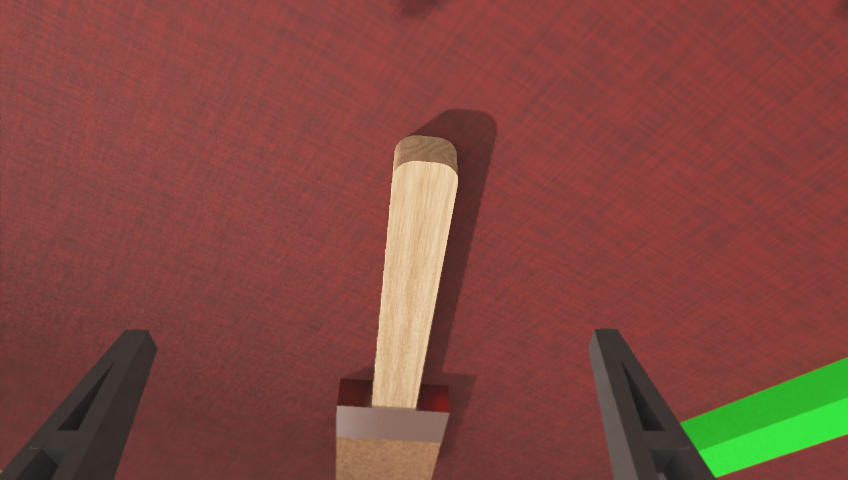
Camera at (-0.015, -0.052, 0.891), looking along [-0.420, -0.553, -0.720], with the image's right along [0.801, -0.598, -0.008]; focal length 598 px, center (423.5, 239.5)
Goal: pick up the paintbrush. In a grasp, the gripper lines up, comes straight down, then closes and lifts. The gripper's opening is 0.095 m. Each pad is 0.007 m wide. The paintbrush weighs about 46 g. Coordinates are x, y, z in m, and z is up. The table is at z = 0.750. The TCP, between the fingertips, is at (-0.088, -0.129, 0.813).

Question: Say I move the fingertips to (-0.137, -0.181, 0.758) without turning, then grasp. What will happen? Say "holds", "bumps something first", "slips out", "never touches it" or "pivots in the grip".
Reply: holds

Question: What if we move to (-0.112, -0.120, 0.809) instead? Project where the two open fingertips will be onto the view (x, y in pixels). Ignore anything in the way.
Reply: (62, 343) and (471, 343)

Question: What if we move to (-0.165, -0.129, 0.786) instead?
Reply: (26, 357) and (337, 357)

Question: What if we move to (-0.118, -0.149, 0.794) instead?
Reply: (170, 356) and (509, 356)

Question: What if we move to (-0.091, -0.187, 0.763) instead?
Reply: (345, 306) and (631, 305)

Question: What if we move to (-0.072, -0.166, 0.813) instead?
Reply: (324, 393) and (721, 392)

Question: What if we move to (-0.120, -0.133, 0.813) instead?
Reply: (86, 395) and (475, 395)

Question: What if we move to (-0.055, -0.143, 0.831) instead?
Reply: (294, 393) and (807, 392)

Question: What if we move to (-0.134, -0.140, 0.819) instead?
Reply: (74, 445) and (448, 446)
